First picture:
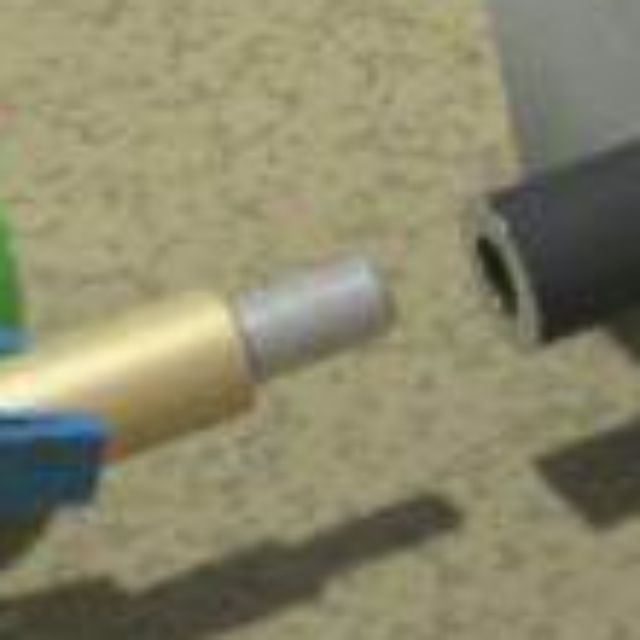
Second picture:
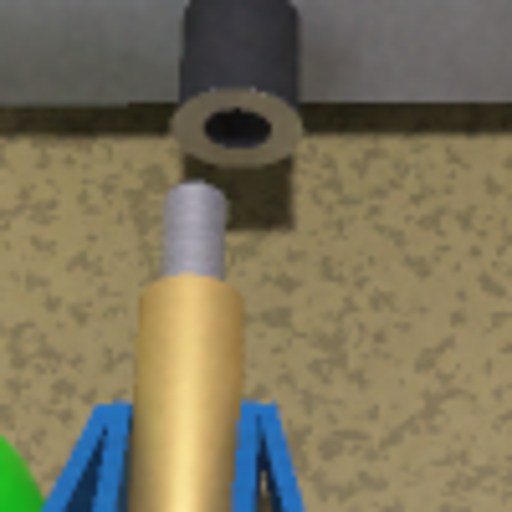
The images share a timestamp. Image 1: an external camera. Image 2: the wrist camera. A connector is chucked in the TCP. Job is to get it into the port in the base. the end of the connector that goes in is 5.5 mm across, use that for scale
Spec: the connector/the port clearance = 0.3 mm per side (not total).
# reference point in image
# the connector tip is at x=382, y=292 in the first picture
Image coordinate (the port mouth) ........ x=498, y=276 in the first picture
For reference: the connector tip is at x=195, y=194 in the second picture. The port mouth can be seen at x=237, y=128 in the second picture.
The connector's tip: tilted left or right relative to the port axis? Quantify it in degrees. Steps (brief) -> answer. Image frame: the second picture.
Tip at x=195, y=194
20 mm back along its center line: x=187, y=397
If it were straight, that would be at x=184, y=399
The difference has a component of 3.7 px right
At about 12.5 px/mm, that's 3.7 / 12.5 = 0.3 mm
Its tail end leans asin(0.3 / 20) = 1° that way, so its tip points left
Answer: Left, 1°
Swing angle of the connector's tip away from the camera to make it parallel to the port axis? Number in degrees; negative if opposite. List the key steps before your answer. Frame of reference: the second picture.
If it were straight, the connector would be seen about 56° from end-on
It's seen about 55° from end-on
Its tail end leans 56 - 55 = 1° closer to the camera, so its tip points farther from the camera
Answer: -1
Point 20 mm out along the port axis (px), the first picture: x=212, y=381
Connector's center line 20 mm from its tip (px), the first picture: x=95, y=398
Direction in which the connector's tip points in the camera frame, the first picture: [0.82, -0.36, 0.44]
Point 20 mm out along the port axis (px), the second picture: x=229, y=325
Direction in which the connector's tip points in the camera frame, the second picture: [-0.03, -0.83, 0.55]
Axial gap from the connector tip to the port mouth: 6.7 mm
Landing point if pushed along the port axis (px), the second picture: x=198, y=131
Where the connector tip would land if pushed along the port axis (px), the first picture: x=477, y=258
